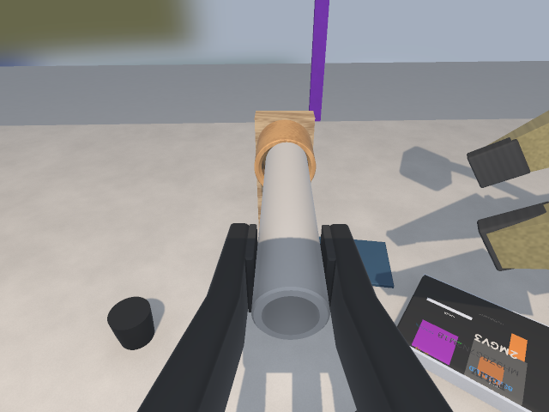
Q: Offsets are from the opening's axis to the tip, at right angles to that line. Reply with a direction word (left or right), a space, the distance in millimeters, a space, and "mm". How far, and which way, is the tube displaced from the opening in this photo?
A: right 0.7 mm

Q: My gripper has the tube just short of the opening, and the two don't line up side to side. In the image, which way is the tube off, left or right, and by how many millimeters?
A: Right, 0.7 mm

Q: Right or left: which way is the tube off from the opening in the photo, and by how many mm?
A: Right, 0.7 mm

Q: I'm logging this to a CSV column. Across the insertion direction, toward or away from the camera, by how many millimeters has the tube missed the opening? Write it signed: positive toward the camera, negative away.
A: 4.1

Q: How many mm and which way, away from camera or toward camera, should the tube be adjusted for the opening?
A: 4.1 mm away from the camera.
